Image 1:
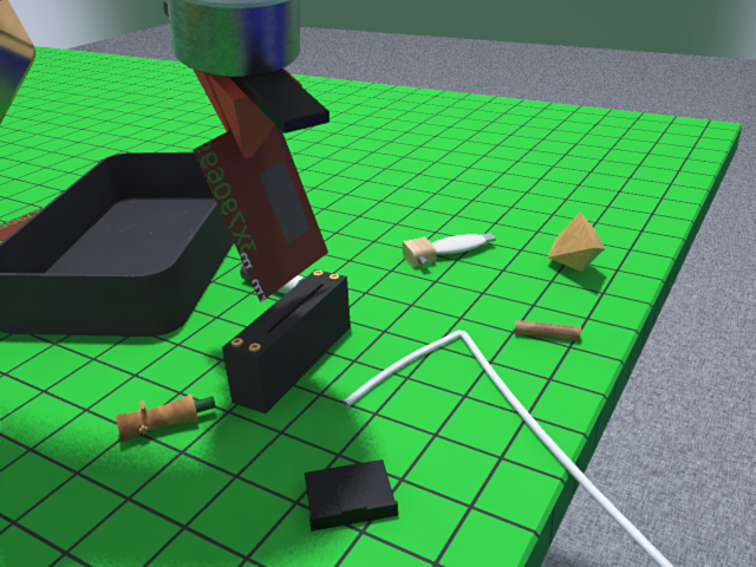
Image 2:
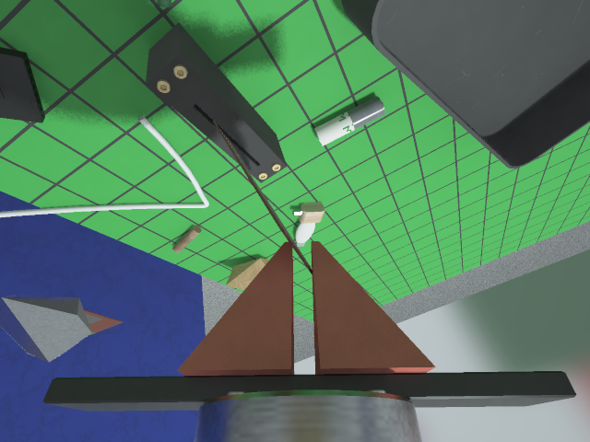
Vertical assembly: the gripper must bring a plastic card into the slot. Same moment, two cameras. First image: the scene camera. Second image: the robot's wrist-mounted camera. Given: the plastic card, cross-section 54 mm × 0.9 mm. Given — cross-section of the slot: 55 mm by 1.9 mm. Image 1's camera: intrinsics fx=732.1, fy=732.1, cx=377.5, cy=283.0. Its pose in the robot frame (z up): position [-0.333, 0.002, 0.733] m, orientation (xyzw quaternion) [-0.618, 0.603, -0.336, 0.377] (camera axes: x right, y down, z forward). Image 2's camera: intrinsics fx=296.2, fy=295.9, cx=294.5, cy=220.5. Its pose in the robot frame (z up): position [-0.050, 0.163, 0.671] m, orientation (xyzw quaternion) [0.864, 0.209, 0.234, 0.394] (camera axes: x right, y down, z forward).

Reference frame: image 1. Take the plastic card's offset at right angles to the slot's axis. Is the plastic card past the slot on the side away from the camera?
Yes
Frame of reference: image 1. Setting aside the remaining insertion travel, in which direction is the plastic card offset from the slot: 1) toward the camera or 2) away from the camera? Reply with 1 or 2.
2
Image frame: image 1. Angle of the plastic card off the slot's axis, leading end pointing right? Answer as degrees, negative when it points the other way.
15
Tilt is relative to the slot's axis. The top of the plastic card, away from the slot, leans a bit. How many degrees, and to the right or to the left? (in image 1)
15° to the left
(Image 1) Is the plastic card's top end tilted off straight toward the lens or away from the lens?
Away from the lens, 6 degrees.
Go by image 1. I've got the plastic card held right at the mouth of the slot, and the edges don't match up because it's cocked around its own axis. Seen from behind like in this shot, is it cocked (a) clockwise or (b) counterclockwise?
a
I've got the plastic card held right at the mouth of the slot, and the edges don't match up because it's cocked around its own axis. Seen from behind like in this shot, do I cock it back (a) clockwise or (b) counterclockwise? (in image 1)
b
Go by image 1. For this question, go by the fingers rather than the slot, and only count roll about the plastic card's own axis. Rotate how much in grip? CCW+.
-22°
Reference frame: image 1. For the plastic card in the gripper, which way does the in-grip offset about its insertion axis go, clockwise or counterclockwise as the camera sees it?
counterclockwise
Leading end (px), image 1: [295, 276]
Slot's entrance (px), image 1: [296, 306]
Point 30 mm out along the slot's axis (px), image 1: [291, 258]
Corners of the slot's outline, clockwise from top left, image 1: [267, 330], [320, 284], [323, 284], [270, 331]
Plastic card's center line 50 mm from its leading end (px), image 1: [261, 193]
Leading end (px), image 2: [240, 160]
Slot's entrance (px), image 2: [230, 139]
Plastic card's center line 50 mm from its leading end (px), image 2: [273, 212]
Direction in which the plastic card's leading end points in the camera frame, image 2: [-0.42, -0.59, 0.69]
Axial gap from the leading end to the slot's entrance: 17 mm
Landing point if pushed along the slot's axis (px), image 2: [236, 142]
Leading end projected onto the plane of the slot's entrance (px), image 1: [298, 302]
